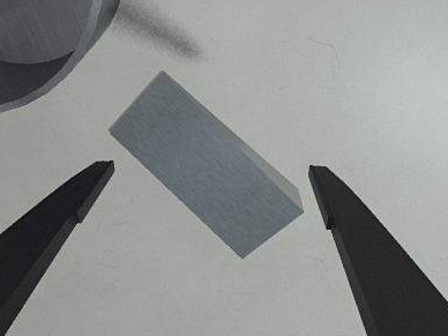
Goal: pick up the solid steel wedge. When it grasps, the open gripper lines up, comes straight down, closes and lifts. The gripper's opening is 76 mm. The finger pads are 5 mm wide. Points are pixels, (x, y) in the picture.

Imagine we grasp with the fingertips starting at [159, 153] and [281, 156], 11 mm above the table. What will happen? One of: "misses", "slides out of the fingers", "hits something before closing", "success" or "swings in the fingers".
slides out of the fingers
